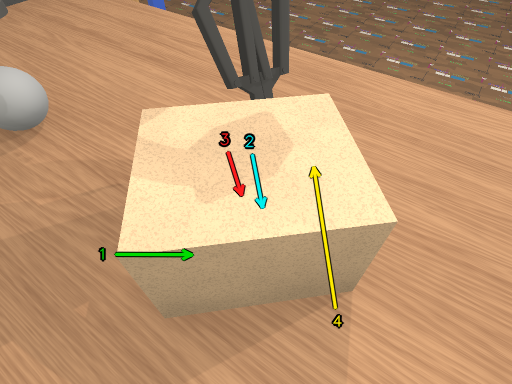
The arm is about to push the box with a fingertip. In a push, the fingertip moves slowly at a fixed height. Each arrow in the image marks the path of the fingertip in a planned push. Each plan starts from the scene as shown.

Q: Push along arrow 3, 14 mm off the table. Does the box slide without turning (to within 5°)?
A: Yes

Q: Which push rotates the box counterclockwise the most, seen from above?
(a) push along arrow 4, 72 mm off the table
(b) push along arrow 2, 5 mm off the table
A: (a)
